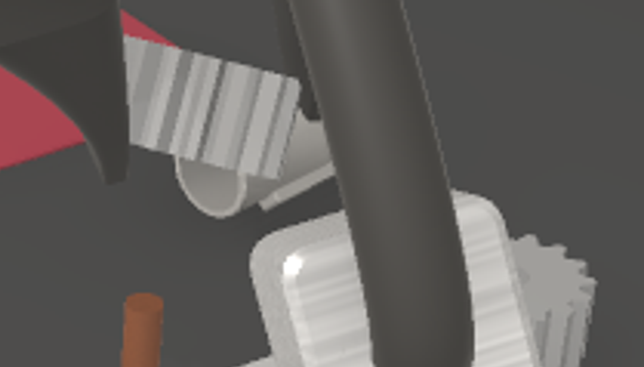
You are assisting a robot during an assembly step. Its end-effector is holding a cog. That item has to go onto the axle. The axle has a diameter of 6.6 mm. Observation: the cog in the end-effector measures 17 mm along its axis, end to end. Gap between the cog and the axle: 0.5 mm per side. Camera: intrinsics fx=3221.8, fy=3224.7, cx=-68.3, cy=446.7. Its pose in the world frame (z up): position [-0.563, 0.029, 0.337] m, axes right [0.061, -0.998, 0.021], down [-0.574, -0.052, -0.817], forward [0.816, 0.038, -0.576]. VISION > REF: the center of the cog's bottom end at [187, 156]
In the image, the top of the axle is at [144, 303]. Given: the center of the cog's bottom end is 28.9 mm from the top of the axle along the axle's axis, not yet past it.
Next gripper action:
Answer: Tilt the cog's top 11 degrees left and 28 degrees toward the camera, pivoting on its lower end. Shift the cog 5.3 mm left and 0.7 mm toward the camera. Then push it straight on.

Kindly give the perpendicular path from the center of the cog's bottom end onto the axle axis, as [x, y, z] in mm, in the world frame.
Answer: [-0.5, 5.3, 0.0]

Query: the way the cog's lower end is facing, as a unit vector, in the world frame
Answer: [-0.46, 0.20, -0.87]

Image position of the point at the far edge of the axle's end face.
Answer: [145, 292]

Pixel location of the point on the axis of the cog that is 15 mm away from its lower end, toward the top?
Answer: [210, 67]

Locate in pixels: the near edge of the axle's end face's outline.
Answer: [143, 313]

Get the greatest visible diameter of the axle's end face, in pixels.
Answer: 38 px

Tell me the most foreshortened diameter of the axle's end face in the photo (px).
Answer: 21 px

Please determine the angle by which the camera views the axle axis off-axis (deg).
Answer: 58 degrees

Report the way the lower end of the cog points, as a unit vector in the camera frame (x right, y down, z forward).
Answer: [-0.25, 0.96, 0.13]

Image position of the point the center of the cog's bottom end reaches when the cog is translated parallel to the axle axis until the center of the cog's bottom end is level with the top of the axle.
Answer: [175, 303]
